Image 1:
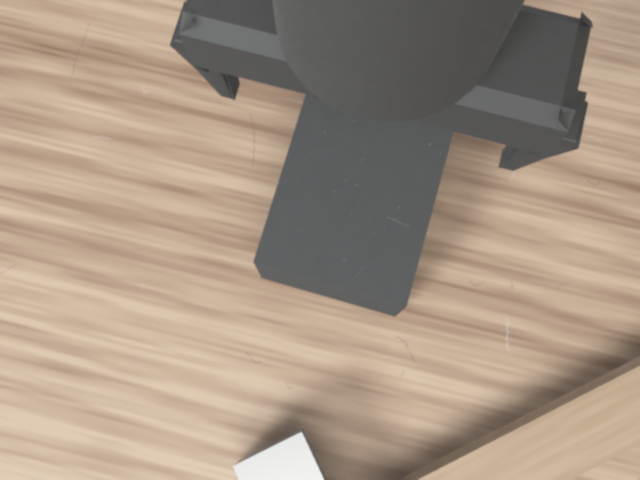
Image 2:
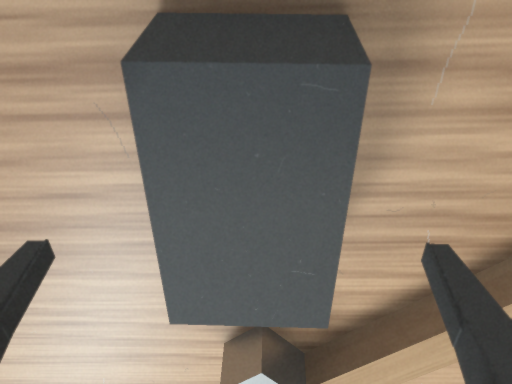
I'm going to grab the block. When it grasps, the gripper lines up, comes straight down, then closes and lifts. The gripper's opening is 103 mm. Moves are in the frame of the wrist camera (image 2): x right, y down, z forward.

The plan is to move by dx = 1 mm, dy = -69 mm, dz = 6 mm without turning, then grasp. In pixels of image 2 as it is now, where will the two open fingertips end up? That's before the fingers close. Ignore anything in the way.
[66, 11] and [421, 7]

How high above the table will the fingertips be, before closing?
17 mm

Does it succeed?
No.

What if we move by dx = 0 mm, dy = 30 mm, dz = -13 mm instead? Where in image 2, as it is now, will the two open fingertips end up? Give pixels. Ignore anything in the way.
[27, 373] and [444, 381]

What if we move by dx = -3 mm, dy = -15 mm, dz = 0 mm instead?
[40, 196] and [411, 198]
